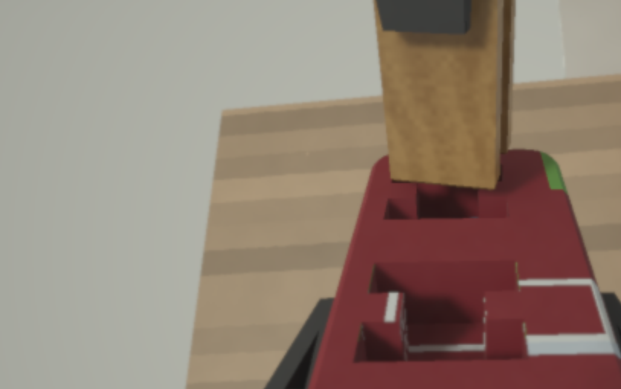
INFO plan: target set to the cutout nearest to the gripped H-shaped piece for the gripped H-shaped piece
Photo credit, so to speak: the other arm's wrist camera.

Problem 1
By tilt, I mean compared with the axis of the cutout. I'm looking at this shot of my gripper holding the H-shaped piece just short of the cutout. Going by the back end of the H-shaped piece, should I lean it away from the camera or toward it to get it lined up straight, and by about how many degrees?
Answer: Away from the camera, 3°

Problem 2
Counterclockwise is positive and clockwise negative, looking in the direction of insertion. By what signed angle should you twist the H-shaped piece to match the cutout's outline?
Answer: +13°

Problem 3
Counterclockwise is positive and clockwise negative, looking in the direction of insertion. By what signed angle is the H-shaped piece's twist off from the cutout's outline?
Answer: -13°

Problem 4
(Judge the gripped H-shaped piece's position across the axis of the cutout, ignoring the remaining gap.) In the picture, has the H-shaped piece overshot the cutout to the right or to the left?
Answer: It has overshot to the right.

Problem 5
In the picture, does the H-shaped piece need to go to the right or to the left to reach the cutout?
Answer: It needs to go to the left.

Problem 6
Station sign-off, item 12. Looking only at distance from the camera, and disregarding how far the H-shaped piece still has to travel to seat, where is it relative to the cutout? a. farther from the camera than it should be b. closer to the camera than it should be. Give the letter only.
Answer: a

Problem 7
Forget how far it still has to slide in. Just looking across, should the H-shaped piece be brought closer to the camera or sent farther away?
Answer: closer

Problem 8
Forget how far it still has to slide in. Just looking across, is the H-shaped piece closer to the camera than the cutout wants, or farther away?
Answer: farther away
